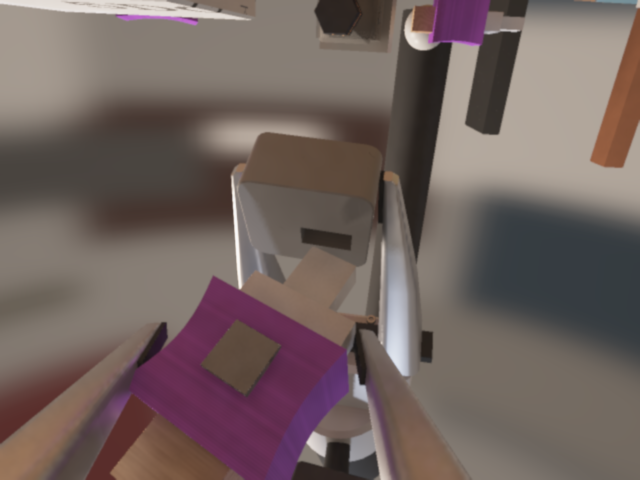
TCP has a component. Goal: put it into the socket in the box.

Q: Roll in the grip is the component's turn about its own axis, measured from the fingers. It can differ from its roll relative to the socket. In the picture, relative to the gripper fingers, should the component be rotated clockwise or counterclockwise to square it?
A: It should be rotated clockwise.
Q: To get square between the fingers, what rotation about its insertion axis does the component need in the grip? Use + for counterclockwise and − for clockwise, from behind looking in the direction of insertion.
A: -9°
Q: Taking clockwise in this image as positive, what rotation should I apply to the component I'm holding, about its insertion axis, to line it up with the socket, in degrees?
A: +4°
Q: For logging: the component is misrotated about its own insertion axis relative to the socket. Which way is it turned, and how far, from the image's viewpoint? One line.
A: counterclockwise 4 degrees
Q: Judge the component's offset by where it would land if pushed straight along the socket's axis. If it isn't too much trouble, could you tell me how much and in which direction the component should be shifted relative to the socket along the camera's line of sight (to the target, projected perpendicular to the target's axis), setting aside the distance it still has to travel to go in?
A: 2.9 mm toward the camera
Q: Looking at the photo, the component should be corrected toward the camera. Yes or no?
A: Yes
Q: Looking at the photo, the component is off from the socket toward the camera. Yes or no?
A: No
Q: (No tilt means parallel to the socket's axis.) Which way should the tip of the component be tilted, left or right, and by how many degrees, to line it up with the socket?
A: Left, 21 degrees
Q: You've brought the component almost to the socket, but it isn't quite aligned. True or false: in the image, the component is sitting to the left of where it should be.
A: False
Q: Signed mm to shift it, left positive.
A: 4.5 mm
